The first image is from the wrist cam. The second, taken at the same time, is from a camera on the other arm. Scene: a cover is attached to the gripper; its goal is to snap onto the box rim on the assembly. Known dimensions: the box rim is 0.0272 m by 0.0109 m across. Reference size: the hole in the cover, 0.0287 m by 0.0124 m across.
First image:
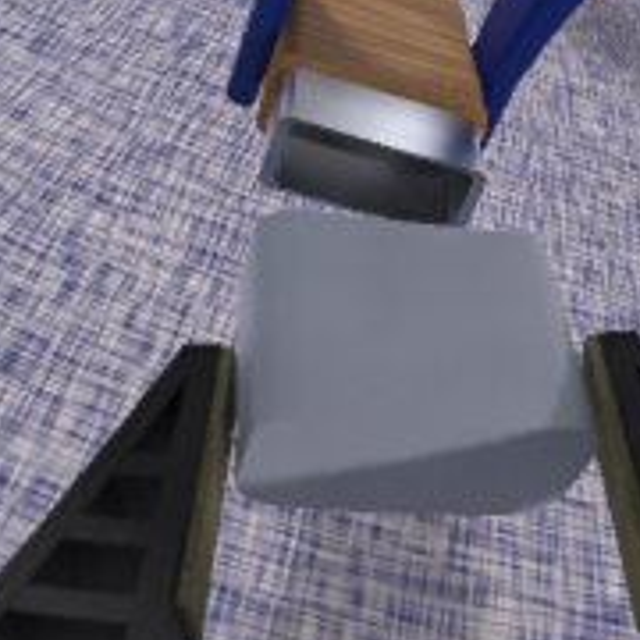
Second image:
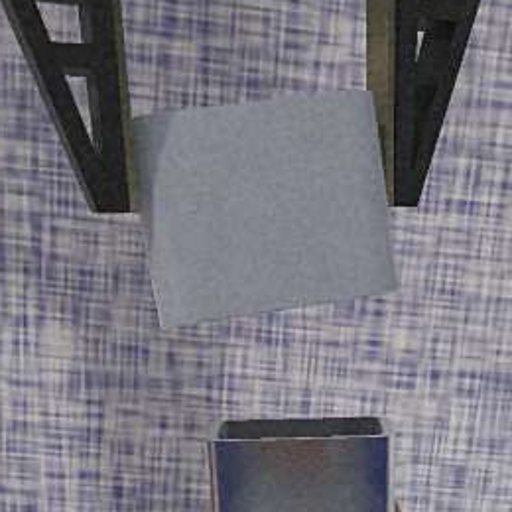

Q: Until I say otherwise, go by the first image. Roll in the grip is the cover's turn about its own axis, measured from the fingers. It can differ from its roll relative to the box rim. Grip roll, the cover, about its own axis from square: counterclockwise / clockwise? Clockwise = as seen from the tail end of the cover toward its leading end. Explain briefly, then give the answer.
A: Across its leading end, its midline runs from (245, 254) to (531, 283)
Square in the fingers, that would run from (243, 281) to (540, 257)
So it's rolled about 16° clockwise
Answer: clockwise
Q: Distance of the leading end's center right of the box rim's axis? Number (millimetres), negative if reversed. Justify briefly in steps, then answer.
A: Leading end at (393, 272), box rim at (372, 180)
Gap along the axis ≈ 17.3 mm
Pushed straight on, it lands at (390, 186)
Its miss has a component of 17.7 px right
Scale that way ≈ 8.1 px/mm
Offset = 17.7 / 8.1 = 2.2 mm
Answer: 2.2
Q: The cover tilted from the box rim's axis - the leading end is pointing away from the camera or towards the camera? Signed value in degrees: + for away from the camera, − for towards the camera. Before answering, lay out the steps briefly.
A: If it were straight, the cover would be seen about 38° from end-on
It's seen about 49° from end-on
Its tail end leans 49 - 38 = 11° away from the camera, so its leading end points towards the camera
Answer: -11
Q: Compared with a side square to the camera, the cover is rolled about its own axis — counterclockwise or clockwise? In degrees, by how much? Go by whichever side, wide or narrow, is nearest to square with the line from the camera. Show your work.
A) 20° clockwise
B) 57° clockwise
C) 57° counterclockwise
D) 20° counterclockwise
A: Across its leading end, its midline runs from (245, 254) to (531, 283)
Square to the camera, that would run from (245, 289) to (541, 249)
So it's rolled about 20° clockwise
Answer: A
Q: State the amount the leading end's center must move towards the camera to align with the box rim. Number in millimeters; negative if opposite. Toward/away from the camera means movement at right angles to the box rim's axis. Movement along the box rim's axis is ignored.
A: 1.0
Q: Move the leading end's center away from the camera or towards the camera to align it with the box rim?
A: towards
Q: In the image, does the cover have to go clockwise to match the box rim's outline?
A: Yes.
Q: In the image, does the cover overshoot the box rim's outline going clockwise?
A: No.
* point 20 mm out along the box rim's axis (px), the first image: (373, 281)
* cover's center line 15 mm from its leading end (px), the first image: (408, 381)
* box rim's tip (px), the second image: (300, 427)
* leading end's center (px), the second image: (280, 310)
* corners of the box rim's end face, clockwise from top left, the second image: (211, 419), (388, 415), (396, 436), (204, 441)
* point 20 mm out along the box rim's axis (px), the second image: (297, 290)
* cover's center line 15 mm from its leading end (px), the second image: (262, 200)
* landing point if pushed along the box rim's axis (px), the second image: (284, 427)
